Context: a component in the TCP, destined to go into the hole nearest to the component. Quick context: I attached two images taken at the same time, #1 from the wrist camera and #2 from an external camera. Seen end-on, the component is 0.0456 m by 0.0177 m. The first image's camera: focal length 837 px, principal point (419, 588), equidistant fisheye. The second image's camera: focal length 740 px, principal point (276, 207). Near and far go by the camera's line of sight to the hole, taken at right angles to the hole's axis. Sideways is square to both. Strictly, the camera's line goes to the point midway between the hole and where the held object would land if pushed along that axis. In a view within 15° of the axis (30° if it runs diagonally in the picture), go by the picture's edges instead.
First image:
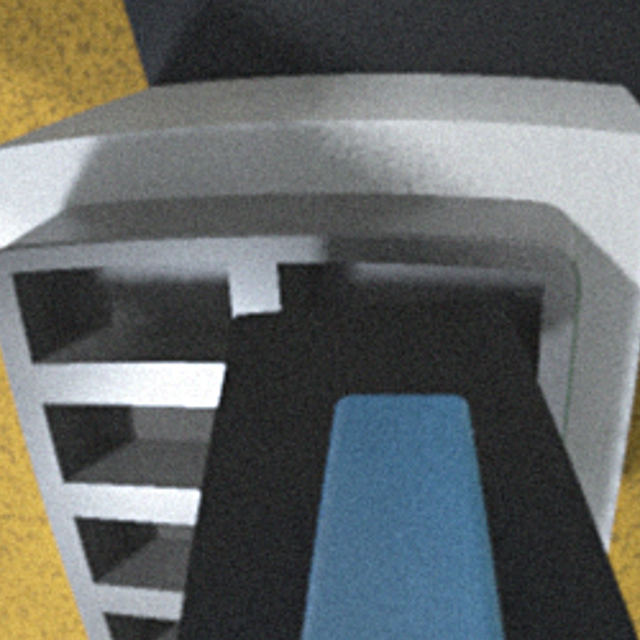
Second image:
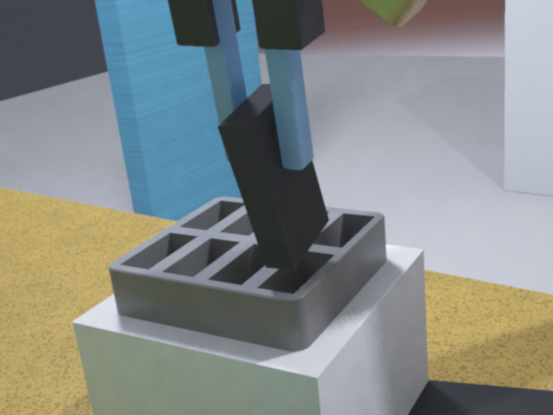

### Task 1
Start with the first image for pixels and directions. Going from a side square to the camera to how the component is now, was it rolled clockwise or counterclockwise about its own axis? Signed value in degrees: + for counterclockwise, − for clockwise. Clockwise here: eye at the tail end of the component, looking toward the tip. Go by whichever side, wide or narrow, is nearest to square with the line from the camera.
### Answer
-3
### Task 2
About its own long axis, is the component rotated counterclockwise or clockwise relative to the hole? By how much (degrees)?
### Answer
0°
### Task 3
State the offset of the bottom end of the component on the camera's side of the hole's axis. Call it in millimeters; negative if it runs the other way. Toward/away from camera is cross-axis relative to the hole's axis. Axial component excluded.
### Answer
-1.7
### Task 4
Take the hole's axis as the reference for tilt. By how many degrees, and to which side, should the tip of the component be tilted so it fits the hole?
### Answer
14° to the right
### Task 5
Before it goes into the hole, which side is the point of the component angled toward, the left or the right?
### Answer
It's angled toward the left.
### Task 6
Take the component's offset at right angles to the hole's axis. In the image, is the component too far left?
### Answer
Yes
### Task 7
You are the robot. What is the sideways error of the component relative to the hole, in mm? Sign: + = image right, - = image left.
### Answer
-4.1 mm
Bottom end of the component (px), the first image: (371, 349)
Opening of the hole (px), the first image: (408, 319)
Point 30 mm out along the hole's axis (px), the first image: (380, 390)
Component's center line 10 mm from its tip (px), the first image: (374, 376)
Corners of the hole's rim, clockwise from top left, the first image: (276, 261), (546, 272), (538, 381), (285, 366)
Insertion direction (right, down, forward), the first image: [0.14, -0.65, 0.75]
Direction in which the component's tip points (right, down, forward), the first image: [-0.09, -0.69, 0.72]
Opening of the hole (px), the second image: (297, 270)
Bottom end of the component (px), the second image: (298, 243)
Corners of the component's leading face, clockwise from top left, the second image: (302, 219), (329, 220), (294, 270), (265, 268)
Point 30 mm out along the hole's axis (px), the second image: (292, 220)
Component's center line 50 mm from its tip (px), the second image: (274, 166)
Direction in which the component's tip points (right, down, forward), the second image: [0.26, 0.83, 0.50]
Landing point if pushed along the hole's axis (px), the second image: (300, 267)
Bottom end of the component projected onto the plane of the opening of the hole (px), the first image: (385, 318)
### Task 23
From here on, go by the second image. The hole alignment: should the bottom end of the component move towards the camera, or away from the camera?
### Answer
Towards
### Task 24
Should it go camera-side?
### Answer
Yes.
